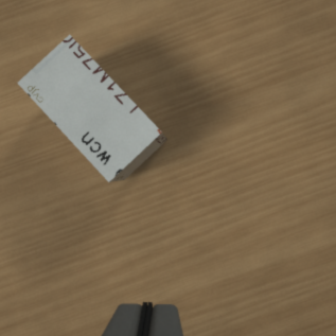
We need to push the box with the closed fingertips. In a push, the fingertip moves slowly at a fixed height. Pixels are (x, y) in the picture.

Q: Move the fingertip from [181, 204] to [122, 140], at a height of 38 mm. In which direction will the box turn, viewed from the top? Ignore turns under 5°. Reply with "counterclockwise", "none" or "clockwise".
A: none
